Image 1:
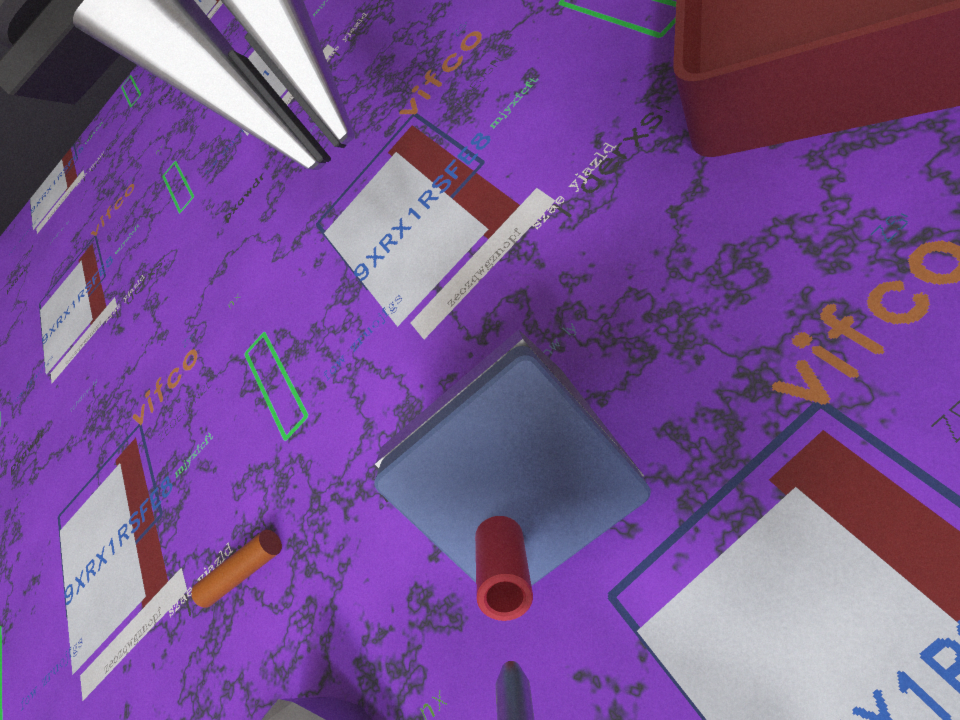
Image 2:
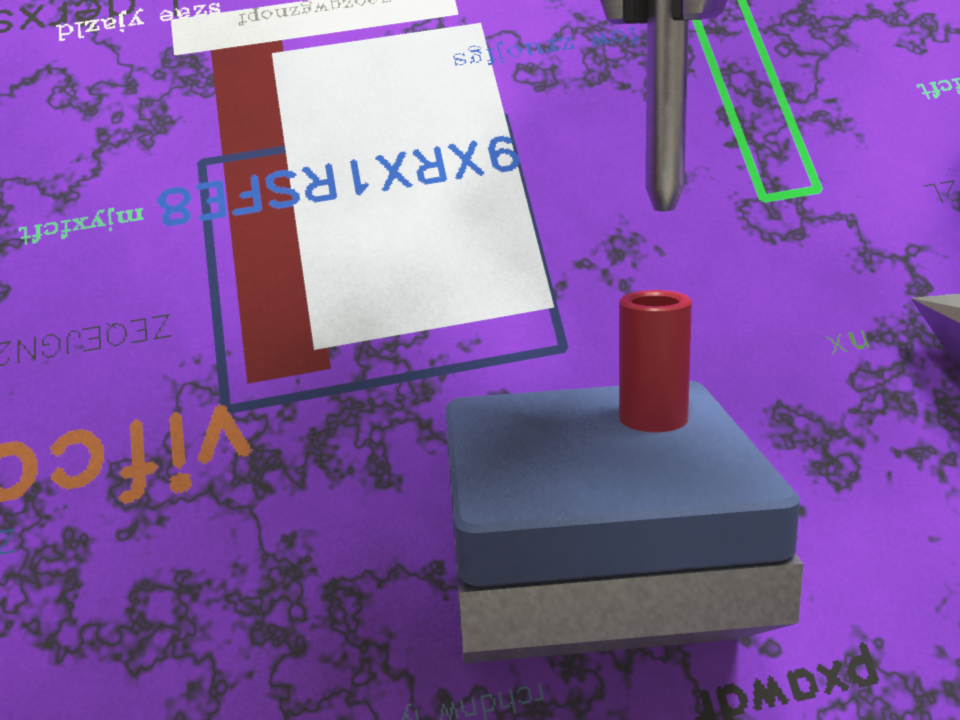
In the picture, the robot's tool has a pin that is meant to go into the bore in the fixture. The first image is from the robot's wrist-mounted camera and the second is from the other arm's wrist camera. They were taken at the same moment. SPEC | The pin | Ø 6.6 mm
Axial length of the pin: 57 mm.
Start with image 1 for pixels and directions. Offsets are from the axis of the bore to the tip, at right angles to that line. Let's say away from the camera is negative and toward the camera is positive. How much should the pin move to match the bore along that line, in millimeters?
+3.2 mm

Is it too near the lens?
No

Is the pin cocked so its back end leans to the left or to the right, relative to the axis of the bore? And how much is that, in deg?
0.0°

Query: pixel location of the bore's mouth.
[505, 598]

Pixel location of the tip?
[511, 668]

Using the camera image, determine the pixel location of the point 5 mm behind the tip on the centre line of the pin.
[513, 690]

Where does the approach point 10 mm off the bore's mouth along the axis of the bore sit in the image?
[508, 633]

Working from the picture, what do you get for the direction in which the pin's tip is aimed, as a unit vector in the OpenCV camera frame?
[-0.01, -0.28, 0.96]

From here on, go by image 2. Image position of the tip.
[664, 209]

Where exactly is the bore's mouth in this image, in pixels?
[655, 298]

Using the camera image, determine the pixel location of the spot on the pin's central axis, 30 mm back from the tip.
[667, 25]

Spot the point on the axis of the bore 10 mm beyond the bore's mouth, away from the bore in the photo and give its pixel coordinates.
[656, 243]

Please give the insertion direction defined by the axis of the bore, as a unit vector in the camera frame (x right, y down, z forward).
[0.05, 0.94, 0.33]

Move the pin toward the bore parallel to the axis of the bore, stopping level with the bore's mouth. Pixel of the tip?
[662, 294]

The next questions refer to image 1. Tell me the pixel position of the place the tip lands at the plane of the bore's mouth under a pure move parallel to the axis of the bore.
[505, 610]

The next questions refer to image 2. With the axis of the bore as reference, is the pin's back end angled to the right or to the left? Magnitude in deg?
0.0°
